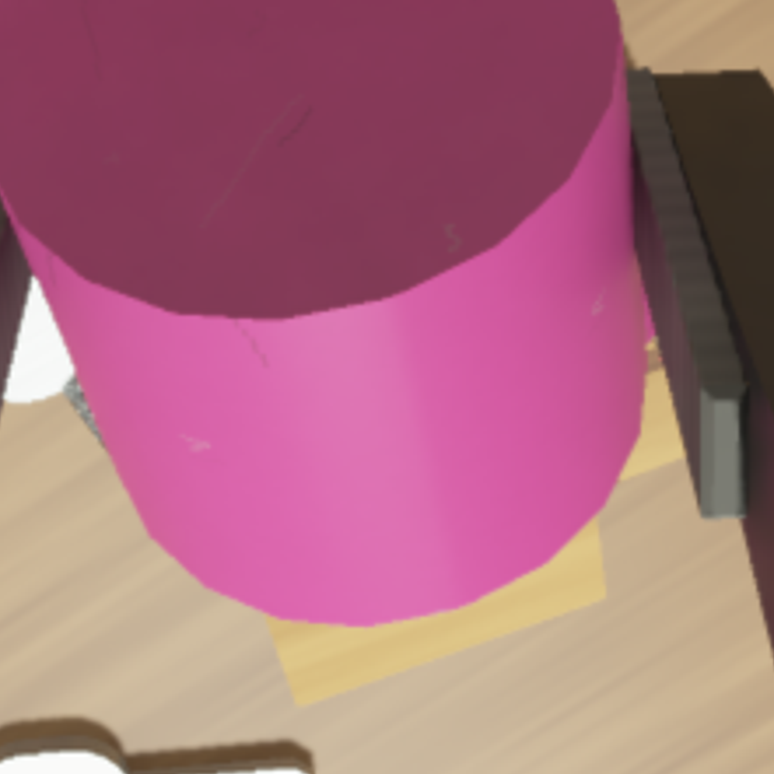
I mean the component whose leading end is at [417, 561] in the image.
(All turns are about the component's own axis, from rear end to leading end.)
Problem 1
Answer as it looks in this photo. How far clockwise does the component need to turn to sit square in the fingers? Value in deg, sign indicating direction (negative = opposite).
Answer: 15.9
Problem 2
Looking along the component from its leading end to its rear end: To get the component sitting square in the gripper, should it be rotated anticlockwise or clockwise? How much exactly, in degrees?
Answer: 15.9° anticlockwise
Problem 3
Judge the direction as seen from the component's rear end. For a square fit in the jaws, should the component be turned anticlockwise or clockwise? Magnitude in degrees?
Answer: 15.9° clockwise
